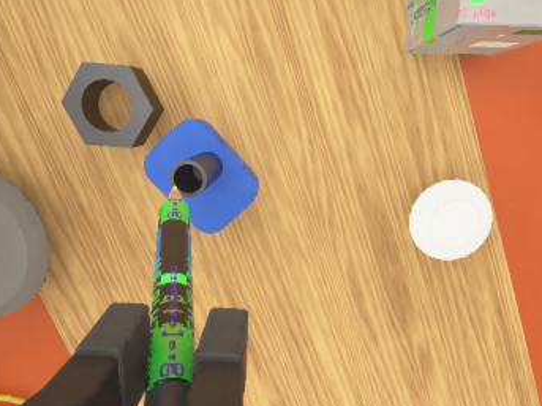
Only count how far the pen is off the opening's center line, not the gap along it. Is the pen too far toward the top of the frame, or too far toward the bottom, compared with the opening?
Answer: Too far toward the bottom
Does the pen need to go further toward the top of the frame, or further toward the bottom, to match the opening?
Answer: Further toward the top
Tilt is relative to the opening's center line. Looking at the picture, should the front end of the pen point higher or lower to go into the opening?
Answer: lower
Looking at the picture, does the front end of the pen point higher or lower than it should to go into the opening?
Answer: higher
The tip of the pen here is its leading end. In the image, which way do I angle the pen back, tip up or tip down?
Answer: Tip down
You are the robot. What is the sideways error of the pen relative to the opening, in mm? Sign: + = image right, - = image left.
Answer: -2.7 mm
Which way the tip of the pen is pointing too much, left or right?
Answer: It points too much to the left.
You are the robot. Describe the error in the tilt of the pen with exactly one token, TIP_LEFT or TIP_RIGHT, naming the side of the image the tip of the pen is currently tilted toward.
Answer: TIP_LEFT
